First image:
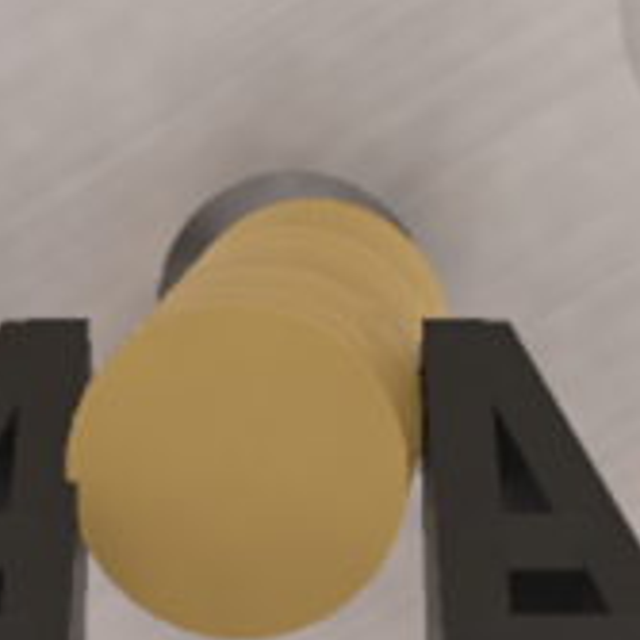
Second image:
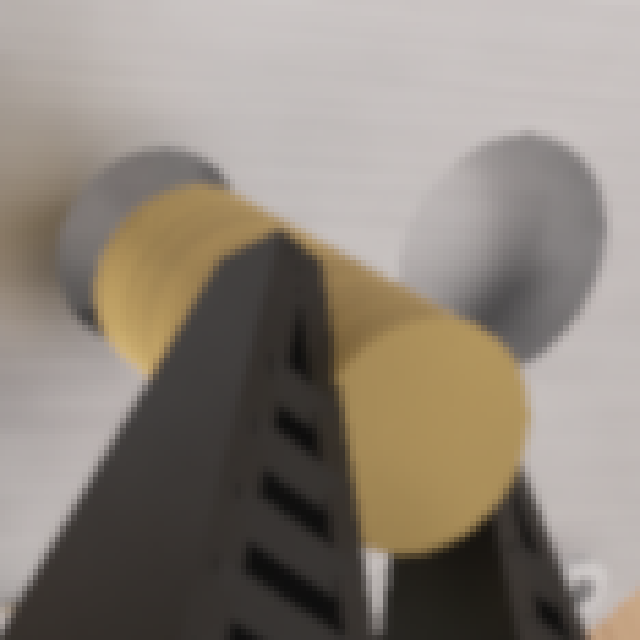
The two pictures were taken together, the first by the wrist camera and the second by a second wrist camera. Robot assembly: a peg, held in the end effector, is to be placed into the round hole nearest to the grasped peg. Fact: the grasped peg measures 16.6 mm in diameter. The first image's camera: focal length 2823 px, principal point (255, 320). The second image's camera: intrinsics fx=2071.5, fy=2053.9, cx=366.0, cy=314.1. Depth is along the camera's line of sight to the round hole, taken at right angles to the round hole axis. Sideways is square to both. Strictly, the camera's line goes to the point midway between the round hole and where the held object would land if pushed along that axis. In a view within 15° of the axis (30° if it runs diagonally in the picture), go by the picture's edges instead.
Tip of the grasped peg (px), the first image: (314, 331)
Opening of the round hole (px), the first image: (293, 306)
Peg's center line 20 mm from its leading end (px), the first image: (279, 394)
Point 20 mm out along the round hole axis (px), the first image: (297, 358)
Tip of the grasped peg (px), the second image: (190, 282)
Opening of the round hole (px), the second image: (151, 247)
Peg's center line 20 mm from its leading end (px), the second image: (294, 352)
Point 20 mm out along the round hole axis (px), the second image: (271, 323)
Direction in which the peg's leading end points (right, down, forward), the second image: [-0.46, -0.28, 0.85]
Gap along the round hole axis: 6.0 mm
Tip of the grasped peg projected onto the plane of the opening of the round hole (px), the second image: (157, 260)
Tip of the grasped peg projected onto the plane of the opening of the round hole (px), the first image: (312, 316)
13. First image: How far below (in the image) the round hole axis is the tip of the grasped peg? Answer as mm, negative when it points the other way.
0.7
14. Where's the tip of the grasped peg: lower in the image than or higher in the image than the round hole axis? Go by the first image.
Lower
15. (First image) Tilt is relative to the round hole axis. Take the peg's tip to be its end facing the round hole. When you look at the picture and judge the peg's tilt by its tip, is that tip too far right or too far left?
The tip is too far right.
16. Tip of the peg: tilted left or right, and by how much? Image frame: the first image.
Right by 7°
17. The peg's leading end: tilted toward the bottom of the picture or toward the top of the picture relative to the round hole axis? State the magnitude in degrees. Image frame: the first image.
1° up
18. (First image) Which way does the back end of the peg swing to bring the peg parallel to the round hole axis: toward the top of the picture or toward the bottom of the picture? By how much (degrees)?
1° up
